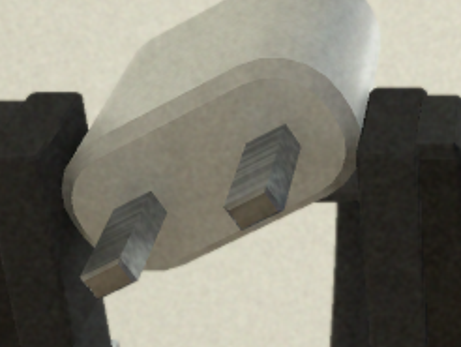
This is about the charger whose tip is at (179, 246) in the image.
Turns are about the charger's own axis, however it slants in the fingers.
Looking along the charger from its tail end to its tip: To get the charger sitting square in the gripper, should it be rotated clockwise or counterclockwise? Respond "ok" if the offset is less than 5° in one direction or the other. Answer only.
Counterclockwise
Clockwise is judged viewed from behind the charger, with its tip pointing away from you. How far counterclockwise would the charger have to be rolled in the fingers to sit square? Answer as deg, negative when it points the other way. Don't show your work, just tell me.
27
